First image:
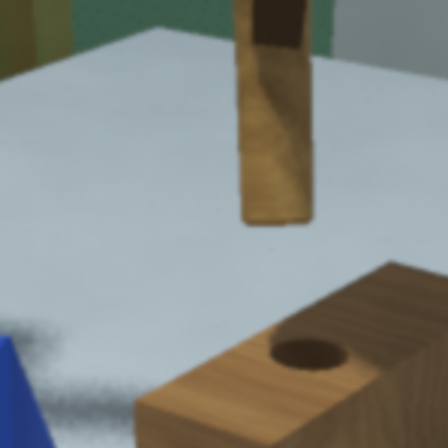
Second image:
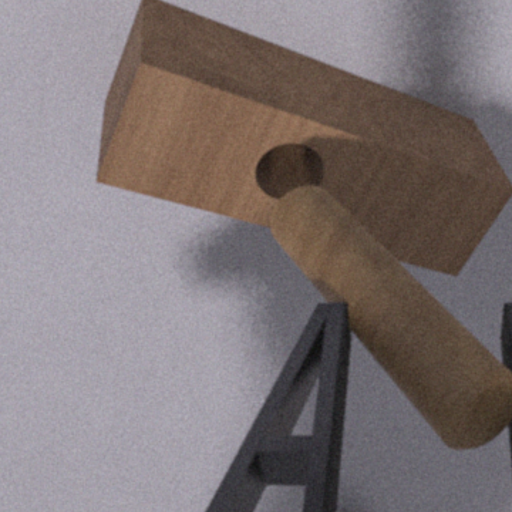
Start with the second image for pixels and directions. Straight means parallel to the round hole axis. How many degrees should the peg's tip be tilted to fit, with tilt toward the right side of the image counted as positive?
18°
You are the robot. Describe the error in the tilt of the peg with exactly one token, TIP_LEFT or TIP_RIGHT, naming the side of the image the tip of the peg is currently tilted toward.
TIP_LEFT
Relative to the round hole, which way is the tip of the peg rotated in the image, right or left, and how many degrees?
Left, 18 degrees
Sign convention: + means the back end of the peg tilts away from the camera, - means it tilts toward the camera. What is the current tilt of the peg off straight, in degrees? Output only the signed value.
-3
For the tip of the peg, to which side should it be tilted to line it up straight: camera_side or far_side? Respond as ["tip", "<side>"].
["tip", "camera_side"]
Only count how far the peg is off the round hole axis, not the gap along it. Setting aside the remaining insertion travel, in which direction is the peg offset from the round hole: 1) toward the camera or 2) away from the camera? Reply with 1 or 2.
1
